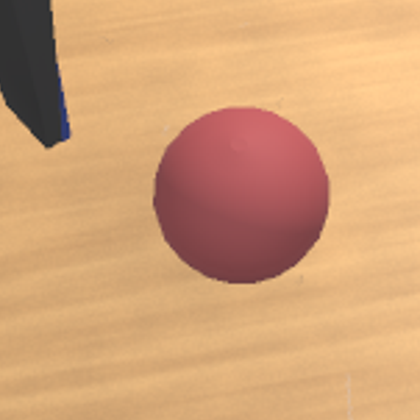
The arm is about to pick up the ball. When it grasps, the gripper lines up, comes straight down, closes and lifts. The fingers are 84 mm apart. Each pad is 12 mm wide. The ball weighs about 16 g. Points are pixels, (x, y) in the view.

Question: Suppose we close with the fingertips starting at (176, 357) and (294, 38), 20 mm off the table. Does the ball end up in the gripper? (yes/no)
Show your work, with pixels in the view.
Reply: Way in: clear.
The fingers overlap it by 17 mm from their tips.
Width at the pads: 36 mm
Once gripped, the pads press on it about 10° from head-on.
Weight: about 16 g
Center of mass: (241, 195), 1 mm horizontally from the middle of where it's gripped
The pads can hold that.
Answer: yes
